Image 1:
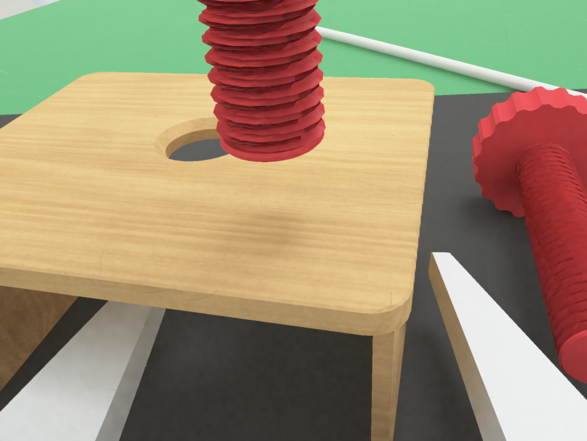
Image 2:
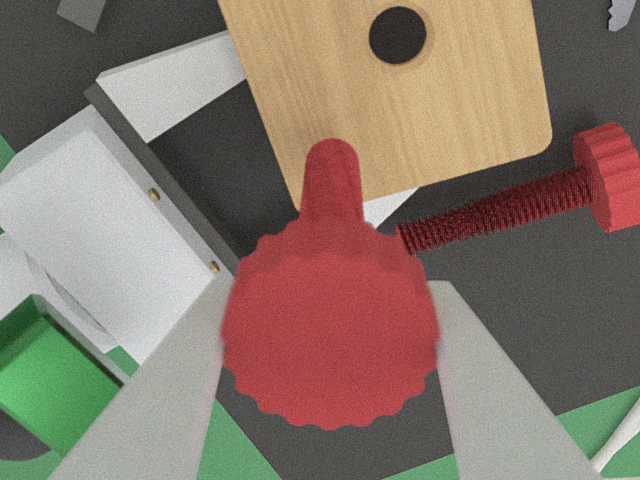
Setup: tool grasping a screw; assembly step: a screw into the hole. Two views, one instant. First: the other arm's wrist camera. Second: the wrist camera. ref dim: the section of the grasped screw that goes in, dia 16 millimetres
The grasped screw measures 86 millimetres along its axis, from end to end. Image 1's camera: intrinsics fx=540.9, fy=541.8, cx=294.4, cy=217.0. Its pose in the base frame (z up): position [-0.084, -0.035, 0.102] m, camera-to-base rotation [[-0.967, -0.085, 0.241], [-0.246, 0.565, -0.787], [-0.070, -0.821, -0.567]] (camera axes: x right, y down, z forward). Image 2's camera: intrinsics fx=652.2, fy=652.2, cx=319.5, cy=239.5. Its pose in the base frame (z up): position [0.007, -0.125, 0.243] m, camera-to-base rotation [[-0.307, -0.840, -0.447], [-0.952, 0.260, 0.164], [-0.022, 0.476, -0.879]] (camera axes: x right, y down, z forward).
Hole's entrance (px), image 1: [203, 137]
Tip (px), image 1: [272, 138]
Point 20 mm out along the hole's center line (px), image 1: [185, 44]
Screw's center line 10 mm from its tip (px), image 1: [265, 72]
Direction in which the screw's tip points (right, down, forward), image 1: [0.07, 0.82, 0.57]
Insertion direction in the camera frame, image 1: [0.07, 0.82, 0.57]
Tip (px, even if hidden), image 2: [332, 162]
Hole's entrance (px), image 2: [398, 38]
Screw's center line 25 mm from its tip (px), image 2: [331, 198]
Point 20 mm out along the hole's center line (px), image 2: [404, 54]
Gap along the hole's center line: 14.9 mm
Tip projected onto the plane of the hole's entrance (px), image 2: [332, 144]
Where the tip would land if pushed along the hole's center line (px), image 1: [280, 220]
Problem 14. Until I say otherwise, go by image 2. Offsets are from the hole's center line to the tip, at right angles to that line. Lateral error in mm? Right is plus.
-23.5 mm
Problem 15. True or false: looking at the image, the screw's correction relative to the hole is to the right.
True
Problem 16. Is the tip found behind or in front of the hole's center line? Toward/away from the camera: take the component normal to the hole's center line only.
Behind
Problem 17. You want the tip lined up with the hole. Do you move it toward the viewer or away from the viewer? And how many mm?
28.8 mm toward
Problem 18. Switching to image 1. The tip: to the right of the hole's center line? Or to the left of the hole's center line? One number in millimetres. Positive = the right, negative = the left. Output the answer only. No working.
11.9
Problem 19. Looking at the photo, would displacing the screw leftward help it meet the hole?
Yes
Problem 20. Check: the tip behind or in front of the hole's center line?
In front
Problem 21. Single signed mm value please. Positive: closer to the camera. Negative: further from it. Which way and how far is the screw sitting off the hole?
35.2
